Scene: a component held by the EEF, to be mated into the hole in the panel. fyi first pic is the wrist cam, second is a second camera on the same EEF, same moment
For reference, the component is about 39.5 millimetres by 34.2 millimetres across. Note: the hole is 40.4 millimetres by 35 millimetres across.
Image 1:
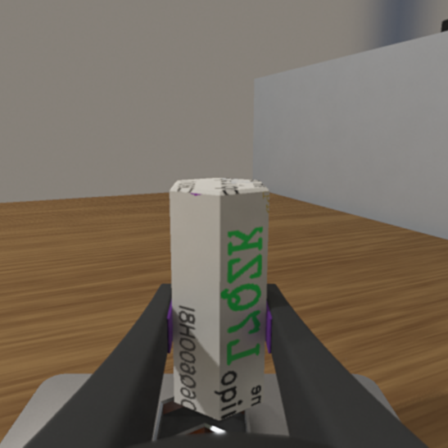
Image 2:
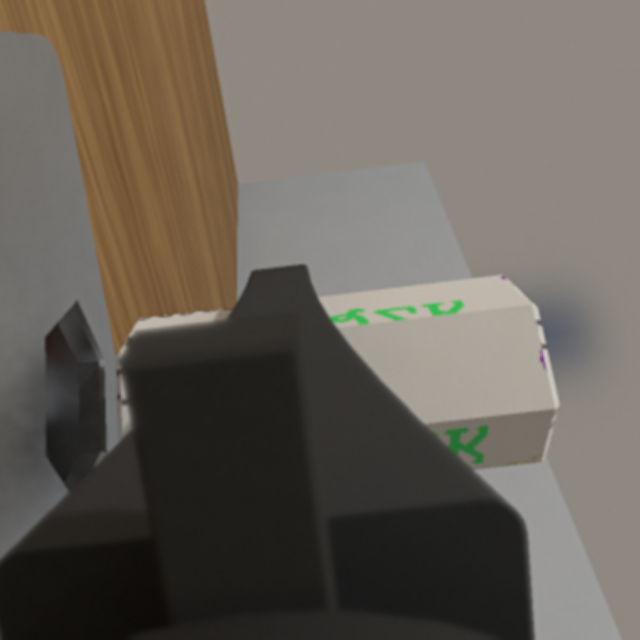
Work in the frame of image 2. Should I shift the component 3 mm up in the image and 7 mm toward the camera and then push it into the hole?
Yes. It's already straight, so go ahead.
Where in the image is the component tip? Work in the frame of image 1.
(218, 387)
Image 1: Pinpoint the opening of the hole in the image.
(203, 419)
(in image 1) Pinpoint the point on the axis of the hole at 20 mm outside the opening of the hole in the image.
(202, 374)
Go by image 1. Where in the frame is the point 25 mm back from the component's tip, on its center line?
(218, 331)
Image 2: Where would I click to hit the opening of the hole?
(79, 400)
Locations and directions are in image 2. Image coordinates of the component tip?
(138, 409)
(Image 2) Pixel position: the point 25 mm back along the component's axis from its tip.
(252, 396)
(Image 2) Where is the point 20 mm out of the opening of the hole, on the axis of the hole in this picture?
(174, 389)
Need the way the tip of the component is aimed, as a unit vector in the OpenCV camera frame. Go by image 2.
[-0.99, 0.12, 0.03]
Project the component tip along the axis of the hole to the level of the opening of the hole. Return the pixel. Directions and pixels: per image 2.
(91, 415)
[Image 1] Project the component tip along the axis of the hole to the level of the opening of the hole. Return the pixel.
(218, 410)
